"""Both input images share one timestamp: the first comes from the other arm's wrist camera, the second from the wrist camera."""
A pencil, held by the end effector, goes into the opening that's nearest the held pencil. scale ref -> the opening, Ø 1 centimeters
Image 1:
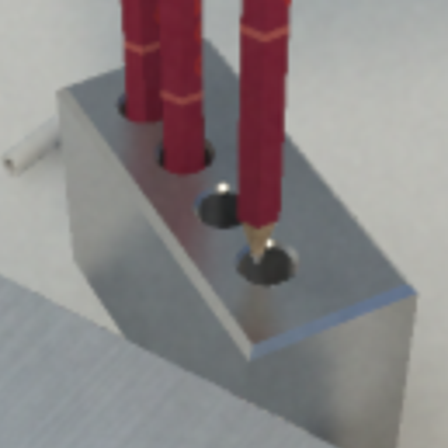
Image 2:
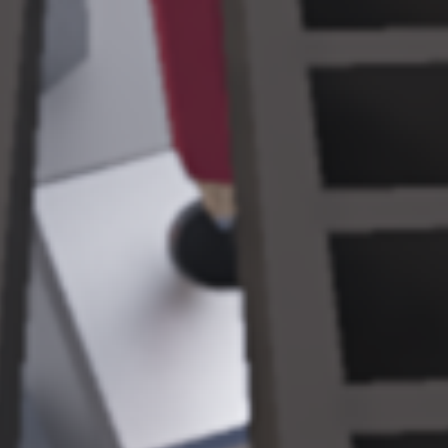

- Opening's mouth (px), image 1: x=267, y=262
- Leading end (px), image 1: x=257, y=262
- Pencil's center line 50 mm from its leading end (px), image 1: x=264, y=52
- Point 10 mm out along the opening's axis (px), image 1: x=268, y=221
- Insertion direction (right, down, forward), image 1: [0.04, 0.56, 0.83]
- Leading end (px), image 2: x=225, y=224
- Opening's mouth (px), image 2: x=225, y=241
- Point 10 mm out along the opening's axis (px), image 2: x=229, y=190
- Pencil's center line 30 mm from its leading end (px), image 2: x=203, y=55
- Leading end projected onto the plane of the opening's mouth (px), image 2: x=225, y=225
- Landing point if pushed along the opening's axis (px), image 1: x=257, y=263

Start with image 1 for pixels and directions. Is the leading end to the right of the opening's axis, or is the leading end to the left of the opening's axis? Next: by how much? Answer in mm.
Left, 1.8 mm

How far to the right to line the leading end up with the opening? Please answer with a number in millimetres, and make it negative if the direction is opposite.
1.8

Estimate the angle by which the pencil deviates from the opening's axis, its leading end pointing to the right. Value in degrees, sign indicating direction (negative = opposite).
-0.4

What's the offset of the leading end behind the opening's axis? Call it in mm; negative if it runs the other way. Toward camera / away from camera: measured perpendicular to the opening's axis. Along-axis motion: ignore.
-0.4

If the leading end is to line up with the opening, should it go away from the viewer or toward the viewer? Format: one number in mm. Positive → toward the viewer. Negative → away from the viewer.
-0.4

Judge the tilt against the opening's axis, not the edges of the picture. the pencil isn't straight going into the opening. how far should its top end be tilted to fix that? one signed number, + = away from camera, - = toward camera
+5.5°
